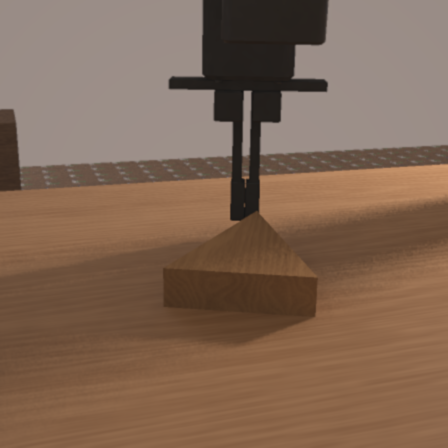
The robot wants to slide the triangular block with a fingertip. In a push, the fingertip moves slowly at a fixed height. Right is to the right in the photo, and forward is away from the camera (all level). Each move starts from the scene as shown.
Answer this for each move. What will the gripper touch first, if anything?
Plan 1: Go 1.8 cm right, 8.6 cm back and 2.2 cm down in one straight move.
The triangular block
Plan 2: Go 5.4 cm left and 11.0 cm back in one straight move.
The triangular block
